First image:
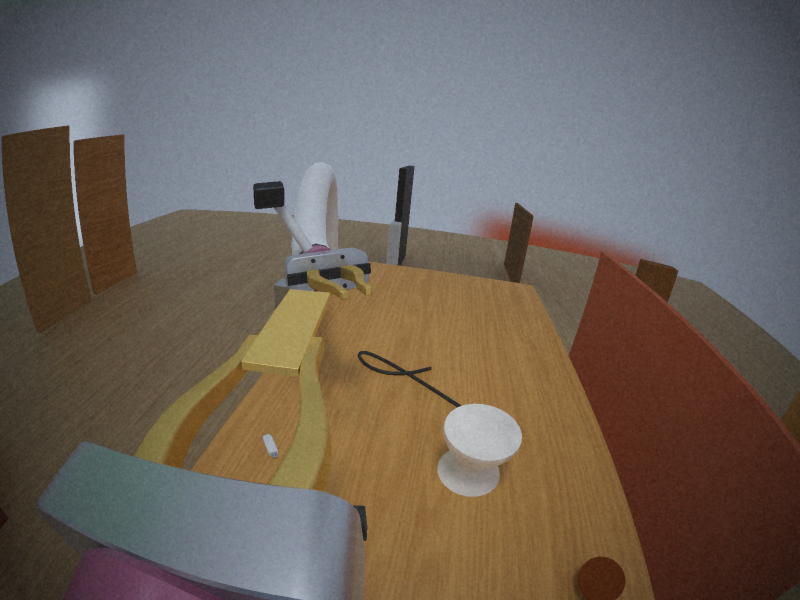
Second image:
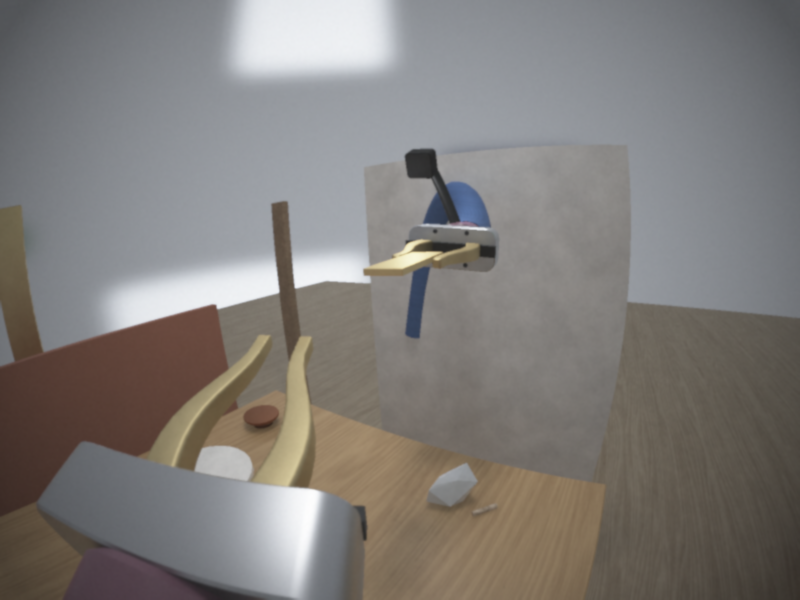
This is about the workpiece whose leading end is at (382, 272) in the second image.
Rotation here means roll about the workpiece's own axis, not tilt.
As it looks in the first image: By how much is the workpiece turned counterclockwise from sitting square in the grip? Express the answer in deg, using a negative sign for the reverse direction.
-5
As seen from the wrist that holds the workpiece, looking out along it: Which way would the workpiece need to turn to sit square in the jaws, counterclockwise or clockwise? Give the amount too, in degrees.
Counterclockwise, 5°
